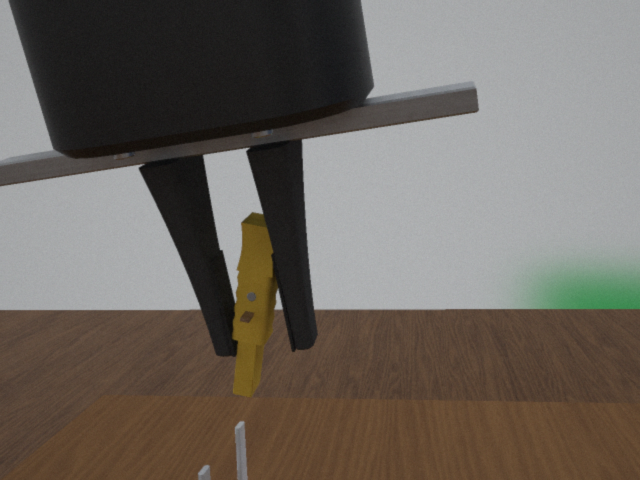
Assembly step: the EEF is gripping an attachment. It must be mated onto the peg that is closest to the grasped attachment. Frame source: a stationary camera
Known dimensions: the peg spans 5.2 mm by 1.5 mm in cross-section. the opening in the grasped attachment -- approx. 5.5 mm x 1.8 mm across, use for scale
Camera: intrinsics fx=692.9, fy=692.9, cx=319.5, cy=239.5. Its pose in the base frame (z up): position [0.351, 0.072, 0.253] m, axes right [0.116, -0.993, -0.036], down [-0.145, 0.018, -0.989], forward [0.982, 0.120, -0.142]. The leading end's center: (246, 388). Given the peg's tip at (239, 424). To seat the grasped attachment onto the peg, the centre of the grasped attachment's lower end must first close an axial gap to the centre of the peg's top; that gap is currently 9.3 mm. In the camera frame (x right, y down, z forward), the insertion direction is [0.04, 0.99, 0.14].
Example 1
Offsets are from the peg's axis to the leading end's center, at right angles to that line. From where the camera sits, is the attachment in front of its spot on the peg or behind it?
behind
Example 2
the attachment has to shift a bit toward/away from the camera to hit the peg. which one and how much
toward, 4.1 mm
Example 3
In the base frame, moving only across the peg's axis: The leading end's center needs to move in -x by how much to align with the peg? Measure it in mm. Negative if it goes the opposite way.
4.6
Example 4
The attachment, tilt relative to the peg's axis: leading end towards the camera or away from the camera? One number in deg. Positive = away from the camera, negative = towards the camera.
13
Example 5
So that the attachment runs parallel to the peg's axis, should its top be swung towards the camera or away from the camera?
away
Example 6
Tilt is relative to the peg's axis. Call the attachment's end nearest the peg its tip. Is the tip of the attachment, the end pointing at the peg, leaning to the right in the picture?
No
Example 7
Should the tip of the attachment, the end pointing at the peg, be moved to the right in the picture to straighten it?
Yes
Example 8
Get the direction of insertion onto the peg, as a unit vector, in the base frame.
[0.00, 0.00, -1.00]
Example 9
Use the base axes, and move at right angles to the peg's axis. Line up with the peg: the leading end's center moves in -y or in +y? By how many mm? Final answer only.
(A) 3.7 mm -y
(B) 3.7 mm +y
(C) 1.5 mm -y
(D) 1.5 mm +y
D
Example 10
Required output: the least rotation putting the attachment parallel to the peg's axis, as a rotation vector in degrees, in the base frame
[-11, 10, 0]
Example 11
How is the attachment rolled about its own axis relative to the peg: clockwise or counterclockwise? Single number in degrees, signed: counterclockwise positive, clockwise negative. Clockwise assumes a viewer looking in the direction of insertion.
1
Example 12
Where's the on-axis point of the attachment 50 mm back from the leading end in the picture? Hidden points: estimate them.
(264, 227)
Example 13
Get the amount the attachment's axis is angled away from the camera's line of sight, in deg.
58 degrees
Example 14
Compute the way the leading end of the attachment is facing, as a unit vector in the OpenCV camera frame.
[-0.13, 0.93, 0.33]
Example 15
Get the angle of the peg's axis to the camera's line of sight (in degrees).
67 degrees
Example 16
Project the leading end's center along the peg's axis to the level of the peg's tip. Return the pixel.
(248, 418)
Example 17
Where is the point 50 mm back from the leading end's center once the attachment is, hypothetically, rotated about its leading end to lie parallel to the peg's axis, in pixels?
(237, 217)
